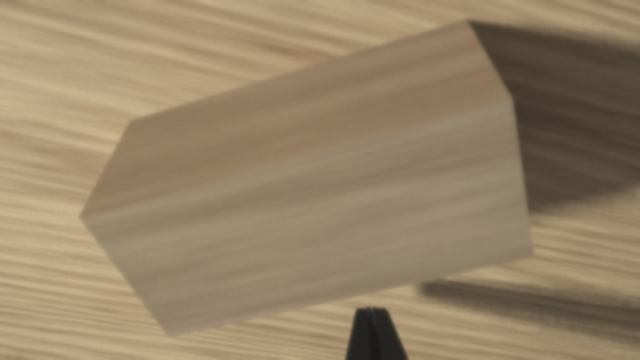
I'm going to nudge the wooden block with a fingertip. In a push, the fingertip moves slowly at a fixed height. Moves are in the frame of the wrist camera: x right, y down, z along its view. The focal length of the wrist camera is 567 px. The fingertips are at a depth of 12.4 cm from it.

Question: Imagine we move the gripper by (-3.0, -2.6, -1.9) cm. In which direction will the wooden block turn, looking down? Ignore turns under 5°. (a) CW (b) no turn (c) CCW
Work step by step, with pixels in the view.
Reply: The push goes from (370, 315) to (220, 200).
In the view, it goes mostly left.
The center of mass is at (313, 182). Projected to the push's height, it's at (313, 171).
The push's line passes below the center of mass.
Pushing left, below the center of mass, turns it clockwise.
Answer: a

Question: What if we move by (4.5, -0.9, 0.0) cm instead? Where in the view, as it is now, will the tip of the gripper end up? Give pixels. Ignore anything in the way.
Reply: (577, 273)
